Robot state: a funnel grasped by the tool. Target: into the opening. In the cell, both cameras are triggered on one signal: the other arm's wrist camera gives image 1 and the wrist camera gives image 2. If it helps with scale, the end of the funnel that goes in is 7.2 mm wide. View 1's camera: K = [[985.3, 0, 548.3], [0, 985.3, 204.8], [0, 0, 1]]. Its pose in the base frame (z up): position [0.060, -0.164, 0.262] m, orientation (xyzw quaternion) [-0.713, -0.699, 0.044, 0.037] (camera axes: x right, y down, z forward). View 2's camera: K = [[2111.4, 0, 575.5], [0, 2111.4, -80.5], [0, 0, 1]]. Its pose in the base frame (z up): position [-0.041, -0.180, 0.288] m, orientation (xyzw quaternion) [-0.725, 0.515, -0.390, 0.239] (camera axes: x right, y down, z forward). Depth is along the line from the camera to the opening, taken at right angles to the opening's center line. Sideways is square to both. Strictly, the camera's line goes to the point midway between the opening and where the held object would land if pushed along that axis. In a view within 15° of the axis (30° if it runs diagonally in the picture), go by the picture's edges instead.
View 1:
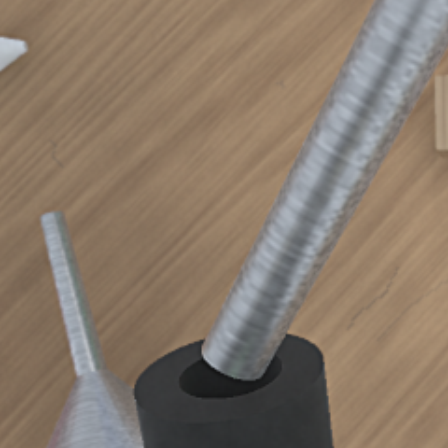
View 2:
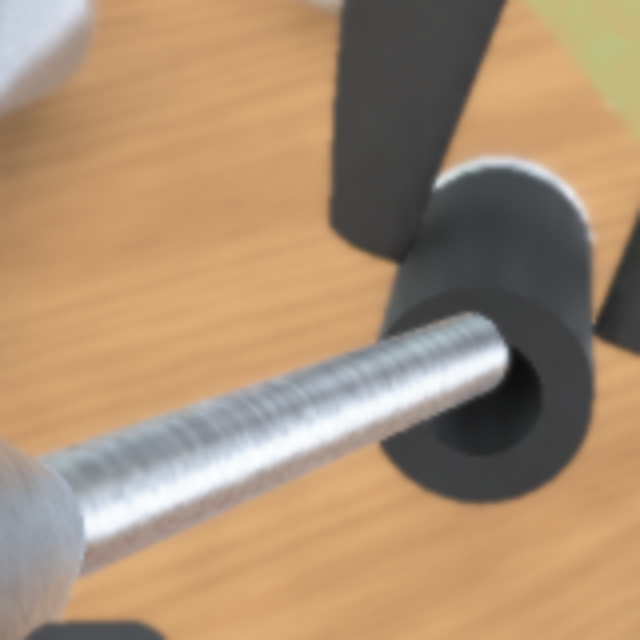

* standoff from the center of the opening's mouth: 3.7 mm
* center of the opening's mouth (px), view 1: (231, 372)
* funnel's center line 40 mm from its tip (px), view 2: (65, 514)
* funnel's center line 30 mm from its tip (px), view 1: (393, 58)
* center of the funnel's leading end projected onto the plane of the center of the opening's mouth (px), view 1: (238, 397)

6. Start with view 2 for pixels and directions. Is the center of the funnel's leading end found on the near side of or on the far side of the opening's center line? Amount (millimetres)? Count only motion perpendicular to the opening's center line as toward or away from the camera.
near side, 4.8 mm

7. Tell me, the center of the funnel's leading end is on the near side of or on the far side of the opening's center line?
near side

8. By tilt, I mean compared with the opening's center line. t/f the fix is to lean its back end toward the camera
false
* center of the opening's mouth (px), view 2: (480, 396)
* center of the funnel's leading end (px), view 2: (472, 352)
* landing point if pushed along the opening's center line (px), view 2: (475, 333)

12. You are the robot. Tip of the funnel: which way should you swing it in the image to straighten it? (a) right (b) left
b
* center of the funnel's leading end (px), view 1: (233, 359)
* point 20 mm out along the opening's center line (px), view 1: (200, 166)
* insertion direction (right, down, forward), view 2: [0.01, -0.17, 0.99]

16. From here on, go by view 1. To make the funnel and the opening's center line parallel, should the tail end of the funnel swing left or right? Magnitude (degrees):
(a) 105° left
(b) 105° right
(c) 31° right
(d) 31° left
d

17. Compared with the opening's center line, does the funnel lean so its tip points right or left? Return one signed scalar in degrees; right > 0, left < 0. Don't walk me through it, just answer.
-31
